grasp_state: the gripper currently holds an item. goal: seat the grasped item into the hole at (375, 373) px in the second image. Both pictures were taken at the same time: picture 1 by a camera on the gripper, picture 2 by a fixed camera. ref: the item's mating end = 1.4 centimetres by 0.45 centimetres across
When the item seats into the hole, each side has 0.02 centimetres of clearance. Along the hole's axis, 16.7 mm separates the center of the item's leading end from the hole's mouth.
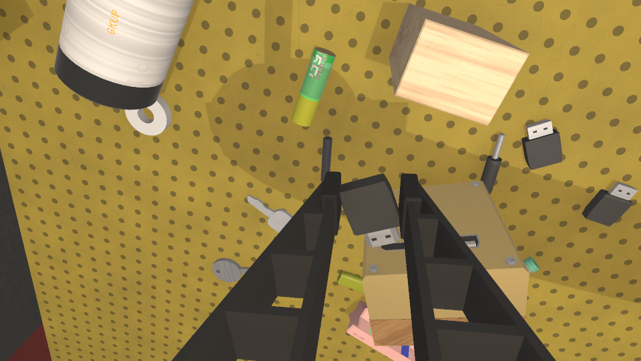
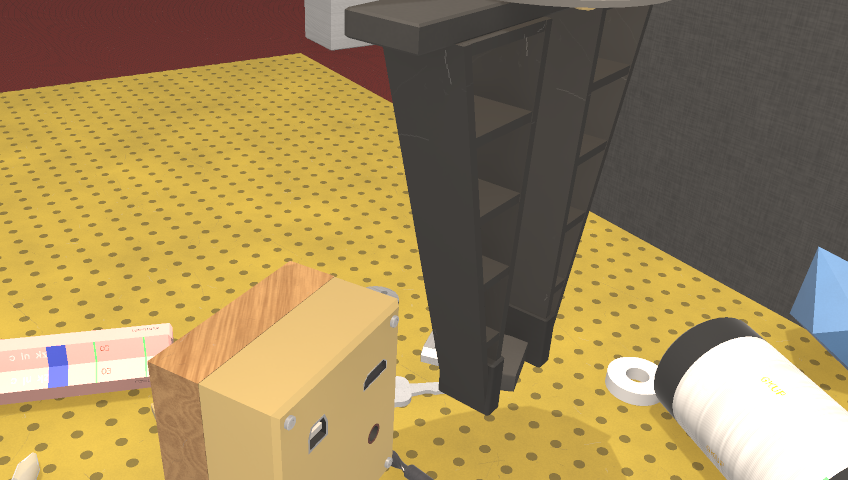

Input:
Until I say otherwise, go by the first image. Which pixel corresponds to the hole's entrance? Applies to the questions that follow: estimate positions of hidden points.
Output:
(396, 246)

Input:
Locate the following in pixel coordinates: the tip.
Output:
(383, 242)

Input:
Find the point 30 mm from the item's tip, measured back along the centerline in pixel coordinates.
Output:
(362, 185)

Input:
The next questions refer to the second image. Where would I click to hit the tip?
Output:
(427, 343)

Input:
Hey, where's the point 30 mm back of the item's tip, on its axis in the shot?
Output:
(517, 365)

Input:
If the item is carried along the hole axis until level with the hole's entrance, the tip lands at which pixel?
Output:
(383, 327)

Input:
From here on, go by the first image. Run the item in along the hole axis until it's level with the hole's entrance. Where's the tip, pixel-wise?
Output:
(388, 270)

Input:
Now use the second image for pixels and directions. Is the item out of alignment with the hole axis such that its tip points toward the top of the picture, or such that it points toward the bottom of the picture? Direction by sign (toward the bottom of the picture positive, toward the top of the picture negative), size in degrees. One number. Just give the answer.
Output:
+6

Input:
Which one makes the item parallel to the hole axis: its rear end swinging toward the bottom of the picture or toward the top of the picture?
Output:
down

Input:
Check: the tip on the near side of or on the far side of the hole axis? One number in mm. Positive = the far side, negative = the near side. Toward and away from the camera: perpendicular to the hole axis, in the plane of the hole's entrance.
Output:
-8

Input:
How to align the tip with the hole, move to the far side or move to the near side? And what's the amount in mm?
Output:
far side, 8 mm

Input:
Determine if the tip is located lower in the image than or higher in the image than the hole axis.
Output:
higher

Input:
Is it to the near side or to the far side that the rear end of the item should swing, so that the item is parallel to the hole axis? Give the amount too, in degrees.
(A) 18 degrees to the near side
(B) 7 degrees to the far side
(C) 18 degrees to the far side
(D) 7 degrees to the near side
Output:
D

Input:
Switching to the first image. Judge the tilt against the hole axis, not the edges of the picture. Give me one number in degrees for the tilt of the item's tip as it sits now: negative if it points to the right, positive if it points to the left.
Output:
-10°

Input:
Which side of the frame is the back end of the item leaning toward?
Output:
Left
